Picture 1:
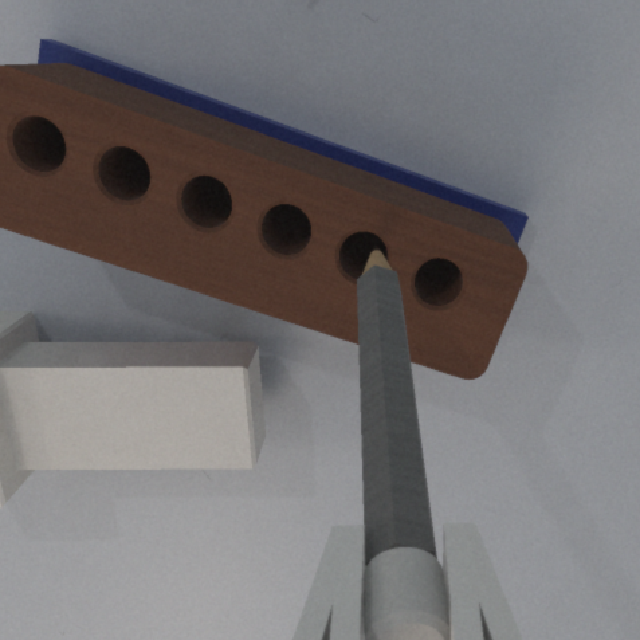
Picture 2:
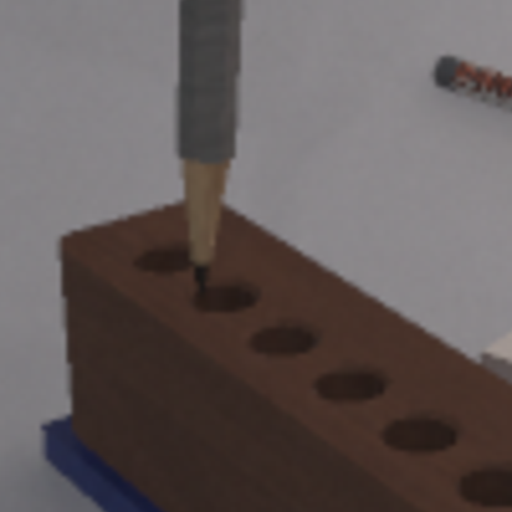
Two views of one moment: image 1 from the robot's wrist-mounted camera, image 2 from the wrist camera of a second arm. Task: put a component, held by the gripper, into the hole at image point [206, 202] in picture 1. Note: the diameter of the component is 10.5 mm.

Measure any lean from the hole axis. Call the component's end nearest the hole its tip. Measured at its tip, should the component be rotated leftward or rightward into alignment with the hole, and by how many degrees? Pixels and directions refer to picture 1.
Rightward, 3°
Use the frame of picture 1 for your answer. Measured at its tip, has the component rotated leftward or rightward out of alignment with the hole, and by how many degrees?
Leftward, 3°
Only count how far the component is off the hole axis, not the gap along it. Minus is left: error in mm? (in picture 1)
40.8 mm
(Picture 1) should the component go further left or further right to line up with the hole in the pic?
further left
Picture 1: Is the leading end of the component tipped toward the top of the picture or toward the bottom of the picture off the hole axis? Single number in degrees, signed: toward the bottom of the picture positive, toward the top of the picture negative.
-9
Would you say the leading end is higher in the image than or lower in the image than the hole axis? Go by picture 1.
lower
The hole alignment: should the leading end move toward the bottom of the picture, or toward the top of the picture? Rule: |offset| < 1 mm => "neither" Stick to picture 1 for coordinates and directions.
up
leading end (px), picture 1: (375, 247)
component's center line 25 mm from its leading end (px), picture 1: (379, 288)
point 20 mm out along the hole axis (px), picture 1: (187, 217)
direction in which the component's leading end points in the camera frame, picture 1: [-0.06, -0.59, 0.81]
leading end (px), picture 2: (200, 294)
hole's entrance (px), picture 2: (348, 381)
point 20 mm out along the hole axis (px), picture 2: (352, 267)
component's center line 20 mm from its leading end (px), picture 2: (204, 180)
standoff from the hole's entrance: 0.2 mm
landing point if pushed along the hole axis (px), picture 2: (200, 295)
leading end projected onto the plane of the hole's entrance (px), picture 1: (375, 247)
